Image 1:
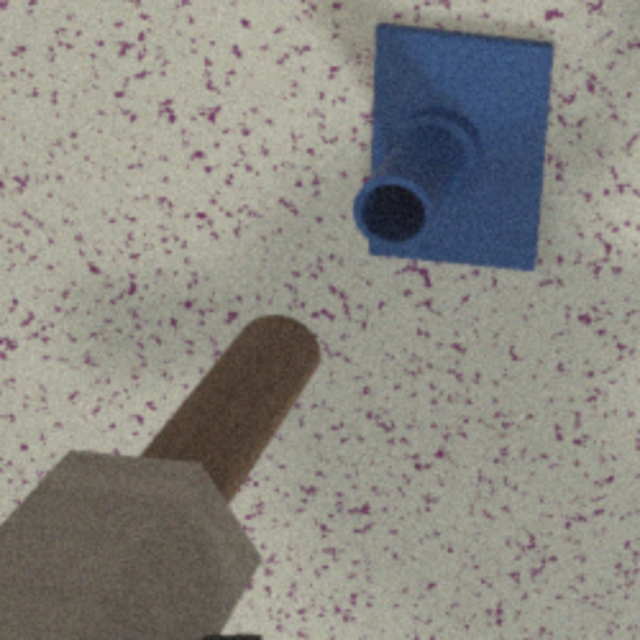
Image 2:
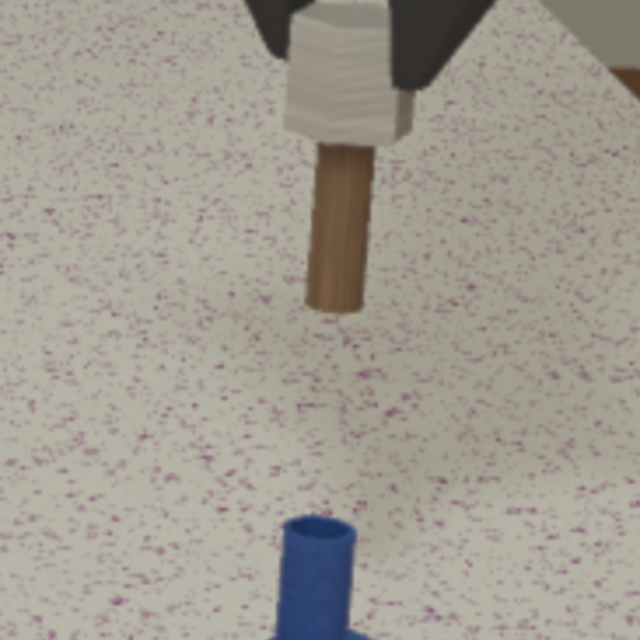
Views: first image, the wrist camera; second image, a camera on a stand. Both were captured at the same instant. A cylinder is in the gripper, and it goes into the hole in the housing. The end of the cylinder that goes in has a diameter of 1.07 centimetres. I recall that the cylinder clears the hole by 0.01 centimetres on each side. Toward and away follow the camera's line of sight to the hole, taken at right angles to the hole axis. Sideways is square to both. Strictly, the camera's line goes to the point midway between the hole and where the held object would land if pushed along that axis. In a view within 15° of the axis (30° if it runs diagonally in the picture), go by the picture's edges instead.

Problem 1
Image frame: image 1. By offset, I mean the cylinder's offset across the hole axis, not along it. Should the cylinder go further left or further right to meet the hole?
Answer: right
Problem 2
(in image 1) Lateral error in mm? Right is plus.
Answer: -2.0 mm
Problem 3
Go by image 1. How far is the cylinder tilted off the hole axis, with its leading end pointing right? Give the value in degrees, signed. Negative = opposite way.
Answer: 0
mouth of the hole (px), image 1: (393, 213)
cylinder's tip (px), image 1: (279, 350)
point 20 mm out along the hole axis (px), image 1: (353, 271)
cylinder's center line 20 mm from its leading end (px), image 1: (204, 453)
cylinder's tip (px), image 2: (333, 305)
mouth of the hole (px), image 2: (320, 528)
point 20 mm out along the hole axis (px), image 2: (328, 426)
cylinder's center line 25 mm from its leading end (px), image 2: (344, 174)
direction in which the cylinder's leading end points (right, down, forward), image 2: [-0.06, 0.98, 0.20]
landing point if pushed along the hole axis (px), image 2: (315, 524)
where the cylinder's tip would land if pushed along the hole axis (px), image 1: (382, 208)
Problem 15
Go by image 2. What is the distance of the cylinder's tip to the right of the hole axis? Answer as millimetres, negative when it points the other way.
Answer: -0.8
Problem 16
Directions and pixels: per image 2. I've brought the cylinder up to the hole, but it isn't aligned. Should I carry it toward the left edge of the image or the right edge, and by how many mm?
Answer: The right edge, 0.8 mm
